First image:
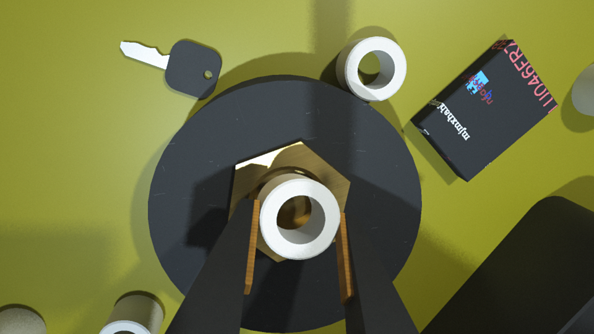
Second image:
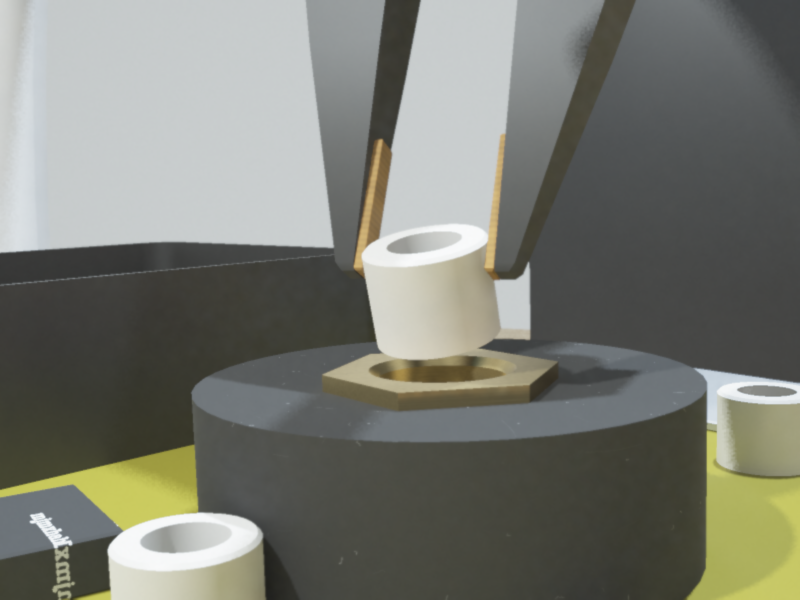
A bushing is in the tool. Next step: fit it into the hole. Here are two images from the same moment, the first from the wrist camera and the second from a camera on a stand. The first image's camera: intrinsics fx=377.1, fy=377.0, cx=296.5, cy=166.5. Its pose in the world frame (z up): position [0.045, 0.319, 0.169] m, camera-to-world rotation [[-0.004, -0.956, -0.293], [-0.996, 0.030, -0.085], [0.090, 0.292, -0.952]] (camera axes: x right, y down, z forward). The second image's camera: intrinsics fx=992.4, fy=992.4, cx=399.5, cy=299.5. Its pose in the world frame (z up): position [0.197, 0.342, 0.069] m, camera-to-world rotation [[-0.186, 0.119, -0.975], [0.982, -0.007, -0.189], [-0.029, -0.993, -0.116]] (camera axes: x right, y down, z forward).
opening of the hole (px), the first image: [288, 204]
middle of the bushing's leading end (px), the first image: [290, 208]
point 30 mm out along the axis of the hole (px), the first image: [295, 240]
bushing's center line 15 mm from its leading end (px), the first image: [297, 216]
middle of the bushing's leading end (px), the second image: [439, 334]
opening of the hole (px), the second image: [442, 368]
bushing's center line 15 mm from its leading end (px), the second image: [428, 269]
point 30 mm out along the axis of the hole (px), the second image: [438, 230]
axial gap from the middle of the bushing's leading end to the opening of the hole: 7.7 mm
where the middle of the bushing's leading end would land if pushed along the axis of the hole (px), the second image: [439, 369]
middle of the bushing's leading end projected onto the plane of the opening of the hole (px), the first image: [289, 201]
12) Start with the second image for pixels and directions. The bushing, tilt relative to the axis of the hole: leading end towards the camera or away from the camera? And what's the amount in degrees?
away, 12.1 degrees
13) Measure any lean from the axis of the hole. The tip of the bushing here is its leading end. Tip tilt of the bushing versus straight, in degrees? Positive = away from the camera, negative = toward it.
+12.1°
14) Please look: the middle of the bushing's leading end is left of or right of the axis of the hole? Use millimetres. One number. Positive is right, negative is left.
-0.5
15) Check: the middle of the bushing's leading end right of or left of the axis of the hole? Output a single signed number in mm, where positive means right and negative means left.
-0.5
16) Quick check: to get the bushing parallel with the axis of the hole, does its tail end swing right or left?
right
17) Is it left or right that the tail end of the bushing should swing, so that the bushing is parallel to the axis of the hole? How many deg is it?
right, 7.2 degrees
